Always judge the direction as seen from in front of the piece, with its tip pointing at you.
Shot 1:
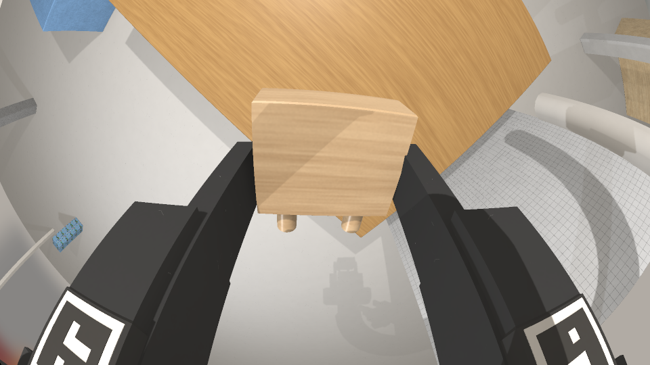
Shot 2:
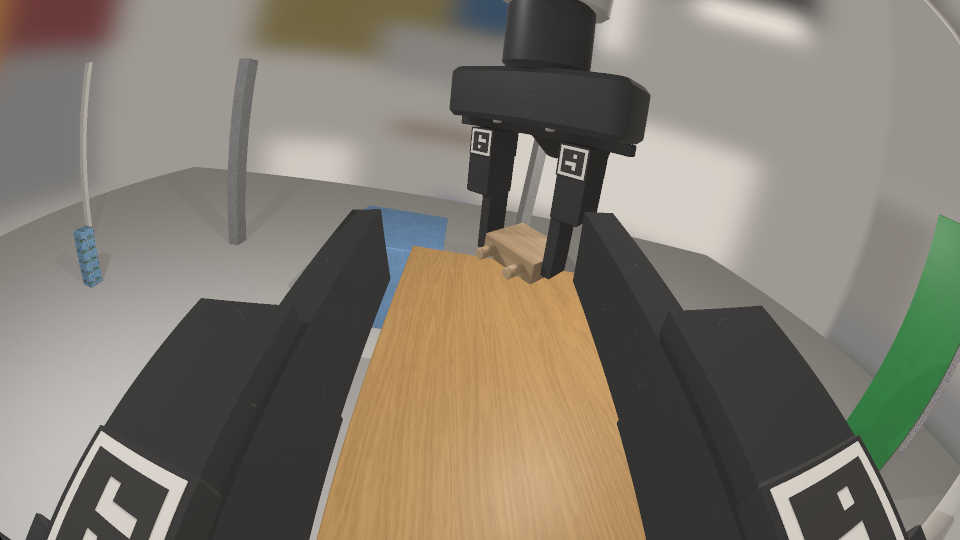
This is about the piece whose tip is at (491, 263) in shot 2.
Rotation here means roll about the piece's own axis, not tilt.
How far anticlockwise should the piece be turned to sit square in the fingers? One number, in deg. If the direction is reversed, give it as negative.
6
